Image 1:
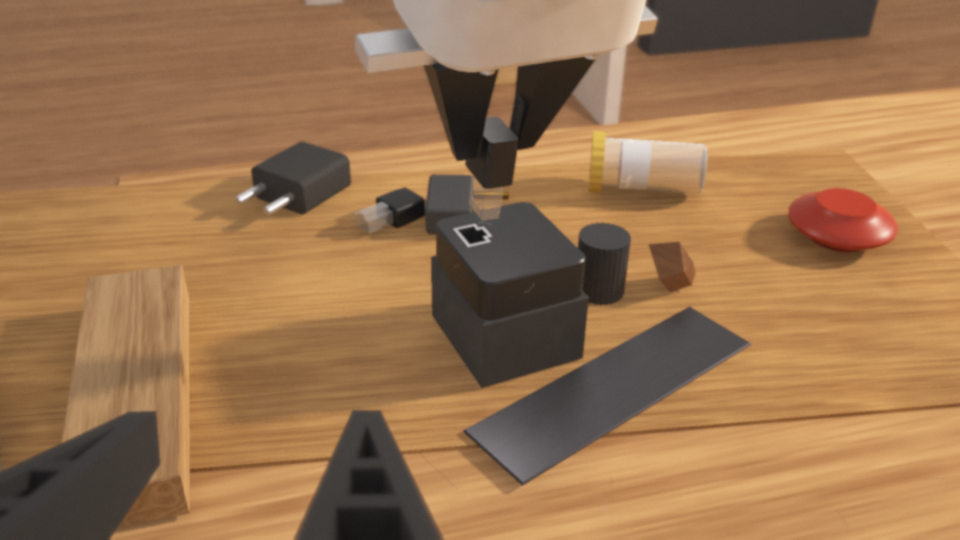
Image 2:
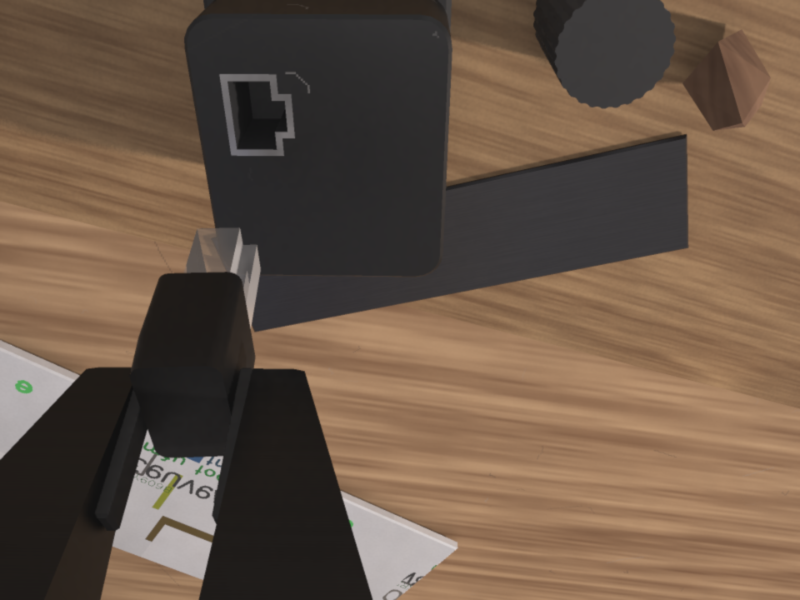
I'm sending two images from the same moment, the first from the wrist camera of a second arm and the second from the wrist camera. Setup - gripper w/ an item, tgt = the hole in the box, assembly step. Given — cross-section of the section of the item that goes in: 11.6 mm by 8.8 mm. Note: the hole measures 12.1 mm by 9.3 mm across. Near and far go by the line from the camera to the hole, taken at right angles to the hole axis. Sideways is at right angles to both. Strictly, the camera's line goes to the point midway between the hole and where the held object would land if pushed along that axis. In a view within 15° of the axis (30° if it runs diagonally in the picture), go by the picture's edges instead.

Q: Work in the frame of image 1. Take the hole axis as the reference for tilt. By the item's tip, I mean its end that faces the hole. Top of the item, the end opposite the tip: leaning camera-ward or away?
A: Camera-ward

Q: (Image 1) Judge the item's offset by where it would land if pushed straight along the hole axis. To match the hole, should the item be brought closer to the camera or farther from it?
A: Farther

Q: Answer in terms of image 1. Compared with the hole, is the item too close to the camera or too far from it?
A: Too close

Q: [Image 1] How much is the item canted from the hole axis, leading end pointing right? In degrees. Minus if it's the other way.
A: -6

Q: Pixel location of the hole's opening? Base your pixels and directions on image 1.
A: (471, 235)

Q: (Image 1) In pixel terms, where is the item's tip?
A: (483, 211)

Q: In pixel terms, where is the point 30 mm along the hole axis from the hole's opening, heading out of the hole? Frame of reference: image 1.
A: (472, 165)

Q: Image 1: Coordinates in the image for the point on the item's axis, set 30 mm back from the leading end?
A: (493, 137)

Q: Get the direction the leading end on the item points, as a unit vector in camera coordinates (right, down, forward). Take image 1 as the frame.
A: [-0.11, 0.80, 0.59]

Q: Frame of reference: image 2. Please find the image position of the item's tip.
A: (224, 257)

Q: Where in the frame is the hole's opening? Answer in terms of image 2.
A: (252, 116)

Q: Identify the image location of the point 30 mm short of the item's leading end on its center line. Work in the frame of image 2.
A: (191, 397)

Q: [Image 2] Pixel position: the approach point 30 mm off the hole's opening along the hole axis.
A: (211, 195)

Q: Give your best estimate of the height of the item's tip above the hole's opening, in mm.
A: 20 mm

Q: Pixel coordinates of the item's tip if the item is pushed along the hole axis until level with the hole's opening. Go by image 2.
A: (248, 200)

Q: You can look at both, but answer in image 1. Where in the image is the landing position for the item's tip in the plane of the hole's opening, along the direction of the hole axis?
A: (482, 257)
